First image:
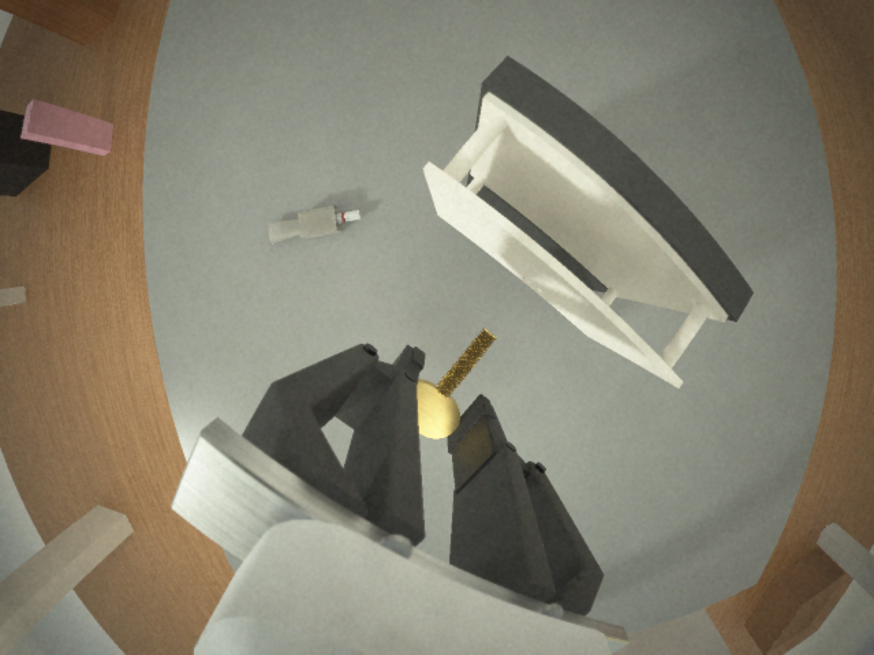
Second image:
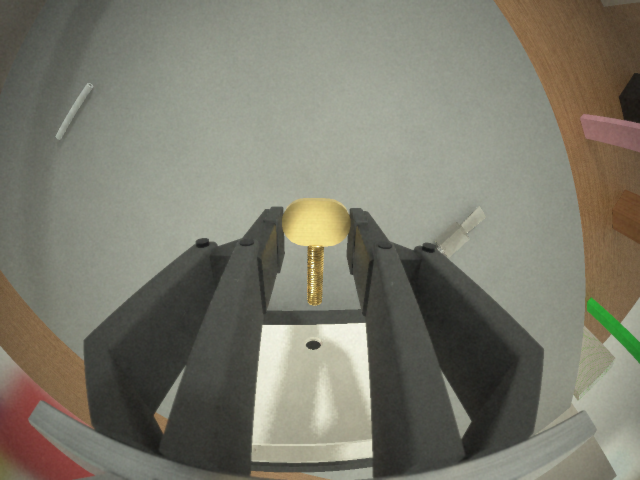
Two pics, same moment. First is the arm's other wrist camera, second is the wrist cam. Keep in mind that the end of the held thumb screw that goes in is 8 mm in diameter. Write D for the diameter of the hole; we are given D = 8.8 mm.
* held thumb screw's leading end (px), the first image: (490, 332)
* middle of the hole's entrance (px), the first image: (533, 285)
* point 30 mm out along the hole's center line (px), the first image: (486, 343)
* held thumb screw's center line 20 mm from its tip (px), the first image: (460, 369)
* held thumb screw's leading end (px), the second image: (314, 301)
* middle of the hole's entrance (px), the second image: (313, 343)
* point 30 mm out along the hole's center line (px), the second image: (314, 301)
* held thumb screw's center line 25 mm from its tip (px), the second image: (315, 259)
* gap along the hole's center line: 26 mm
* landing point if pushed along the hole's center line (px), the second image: (313, 336)
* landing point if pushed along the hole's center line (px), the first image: (529, 283)
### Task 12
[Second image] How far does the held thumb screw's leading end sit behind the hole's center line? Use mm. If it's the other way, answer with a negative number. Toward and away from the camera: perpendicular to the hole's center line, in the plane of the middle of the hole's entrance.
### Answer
5
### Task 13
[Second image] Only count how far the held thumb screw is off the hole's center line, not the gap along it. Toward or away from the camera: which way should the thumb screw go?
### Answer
Toward the camera
